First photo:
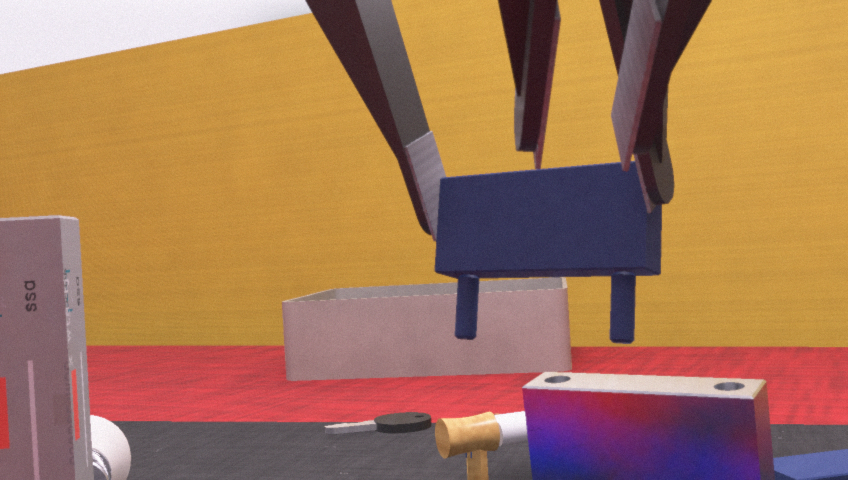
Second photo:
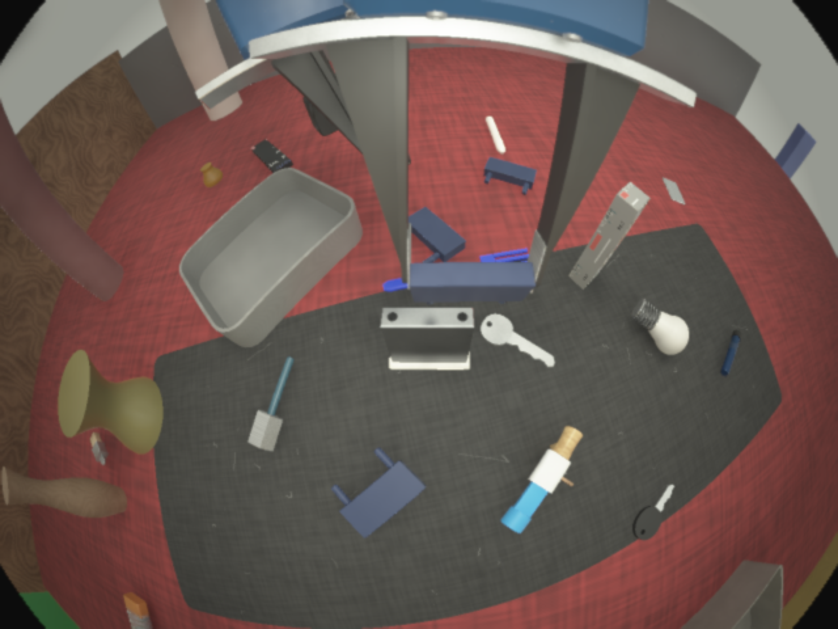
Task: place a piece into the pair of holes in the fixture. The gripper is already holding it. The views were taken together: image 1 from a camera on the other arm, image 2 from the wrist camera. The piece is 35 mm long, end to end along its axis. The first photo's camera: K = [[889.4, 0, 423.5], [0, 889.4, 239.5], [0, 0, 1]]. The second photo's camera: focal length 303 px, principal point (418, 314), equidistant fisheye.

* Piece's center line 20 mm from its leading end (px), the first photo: (543, 243)
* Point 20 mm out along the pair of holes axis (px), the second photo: (425, 292)
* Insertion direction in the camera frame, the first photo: [0.12, 0.99, 0.10]

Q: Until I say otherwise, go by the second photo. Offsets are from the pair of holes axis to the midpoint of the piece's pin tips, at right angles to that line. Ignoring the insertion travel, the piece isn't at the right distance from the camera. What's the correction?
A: Bring it closer to the camera.

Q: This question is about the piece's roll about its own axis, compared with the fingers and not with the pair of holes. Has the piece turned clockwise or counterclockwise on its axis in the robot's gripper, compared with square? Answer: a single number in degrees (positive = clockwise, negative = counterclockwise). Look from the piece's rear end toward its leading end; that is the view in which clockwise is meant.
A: -1
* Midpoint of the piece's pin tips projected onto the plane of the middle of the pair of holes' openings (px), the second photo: (464, 310)
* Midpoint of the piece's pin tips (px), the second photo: (466, 299)
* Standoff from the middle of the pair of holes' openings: 9.0 mm
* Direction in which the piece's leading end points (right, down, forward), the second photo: [0.07, 0.23, 0.97]
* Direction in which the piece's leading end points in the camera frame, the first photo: [-0.06, 0.98, -0.17]
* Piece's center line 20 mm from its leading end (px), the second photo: (469, 286)

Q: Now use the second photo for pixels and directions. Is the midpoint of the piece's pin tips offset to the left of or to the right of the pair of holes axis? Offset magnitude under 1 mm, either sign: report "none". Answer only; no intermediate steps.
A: Right

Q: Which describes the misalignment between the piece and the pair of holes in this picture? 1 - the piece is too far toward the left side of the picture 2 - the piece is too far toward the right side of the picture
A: 2
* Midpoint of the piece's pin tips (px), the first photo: (539, 341)

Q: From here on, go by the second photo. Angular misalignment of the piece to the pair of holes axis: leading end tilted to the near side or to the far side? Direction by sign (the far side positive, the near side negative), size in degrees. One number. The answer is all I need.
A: 19

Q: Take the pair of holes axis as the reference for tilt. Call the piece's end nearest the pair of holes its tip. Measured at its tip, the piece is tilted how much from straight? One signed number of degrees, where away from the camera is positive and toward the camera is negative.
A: +19°
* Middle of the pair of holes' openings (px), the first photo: (638, 382)
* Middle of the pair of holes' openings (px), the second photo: (427, 316)
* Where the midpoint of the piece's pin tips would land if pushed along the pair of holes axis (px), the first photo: (544, 384)
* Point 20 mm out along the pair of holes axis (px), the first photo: (628, 282)

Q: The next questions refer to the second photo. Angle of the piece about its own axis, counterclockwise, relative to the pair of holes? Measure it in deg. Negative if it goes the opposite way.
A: 1

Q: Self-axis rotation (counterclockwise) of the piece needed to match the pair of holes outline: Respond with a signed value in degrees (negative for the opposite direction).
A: -1

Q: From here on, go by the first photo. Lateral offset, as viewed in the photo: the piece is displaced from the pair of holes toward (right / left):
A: Left
